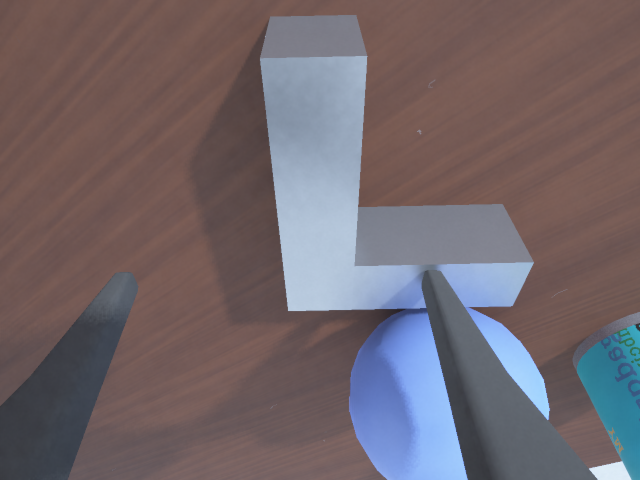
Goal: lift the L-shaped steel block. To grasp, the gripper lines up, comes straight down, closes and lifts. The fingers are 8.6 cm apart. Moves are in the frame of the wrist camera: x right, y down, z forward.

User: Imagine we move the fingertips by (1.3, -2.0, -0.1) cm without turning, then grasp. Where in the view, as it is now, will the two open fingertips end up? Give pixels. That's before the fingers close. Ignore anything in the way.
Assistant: (177, 214) and (466, 213)

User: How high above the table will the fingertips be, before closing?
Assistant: 1.5 cm

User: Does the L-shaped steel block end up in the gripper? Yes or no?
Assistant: Yes
